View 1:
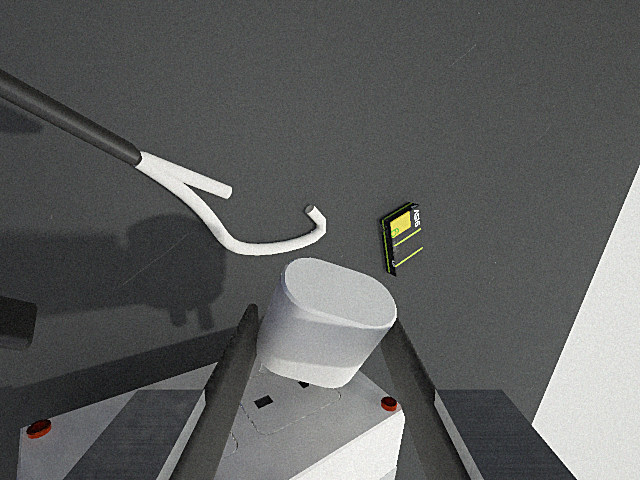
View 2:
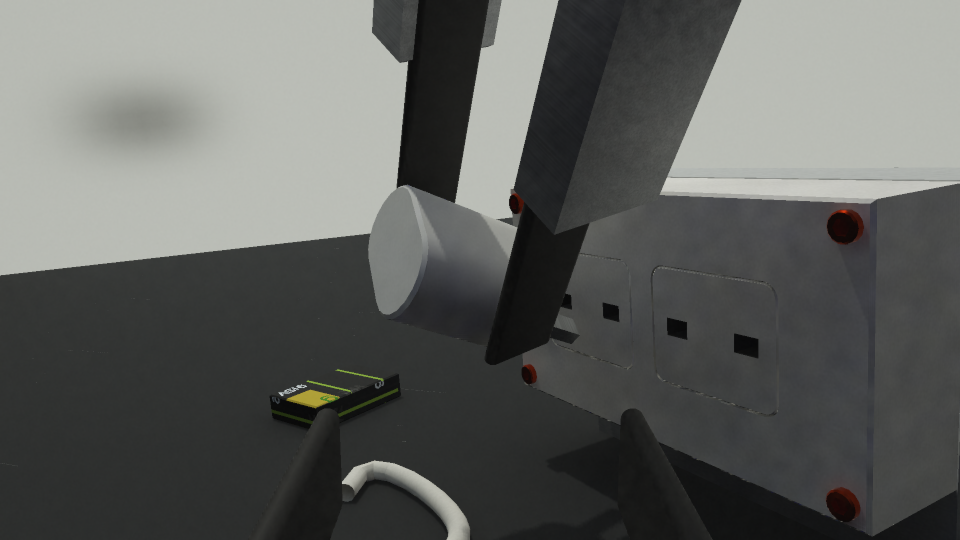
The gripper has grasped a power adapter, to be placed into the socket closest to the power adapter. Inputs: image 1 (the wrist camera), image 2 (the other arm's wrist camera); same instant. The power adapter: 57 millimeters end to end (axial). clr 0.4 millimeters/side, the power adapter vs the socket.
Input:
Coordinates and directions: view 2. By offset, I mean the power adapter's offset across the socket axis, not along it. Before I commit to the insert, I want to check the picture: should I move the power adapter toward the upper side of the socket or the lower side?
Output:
Move it toward the lower side in the picture.

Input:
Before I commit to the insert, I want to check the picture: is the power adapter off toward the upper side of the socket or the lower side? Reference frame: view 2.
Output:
It's off toward the upper side in the picture.

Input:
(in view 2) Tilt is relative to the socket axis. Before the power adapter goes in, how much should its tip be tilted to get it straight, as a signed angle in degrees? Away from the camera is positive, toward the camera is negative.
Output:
-7°

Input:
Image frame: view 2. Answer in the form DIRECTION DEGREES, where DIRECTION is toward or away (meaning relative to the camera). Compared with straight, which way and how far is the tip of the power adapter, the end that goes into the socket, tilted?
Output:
away 7

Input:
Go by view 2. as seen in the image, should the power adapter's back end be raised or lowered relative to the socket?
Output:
it should be lowered.

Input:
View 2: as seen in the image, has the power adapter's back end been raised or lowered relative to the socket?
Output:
it's been raised.

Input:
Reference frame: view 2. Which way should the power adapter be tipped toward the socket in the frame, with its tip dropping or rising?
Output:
rising

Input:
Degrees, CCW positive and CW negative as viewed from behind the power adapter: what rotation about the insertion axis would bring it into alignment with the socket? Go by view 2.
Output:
37°

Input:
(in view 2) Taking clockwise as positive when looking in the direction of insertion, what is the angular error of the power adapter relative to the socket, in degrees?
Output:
37°

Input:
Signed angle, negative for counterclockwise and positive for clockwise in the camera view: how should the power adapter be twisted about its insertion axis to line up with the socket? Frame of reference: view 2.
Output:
-37°
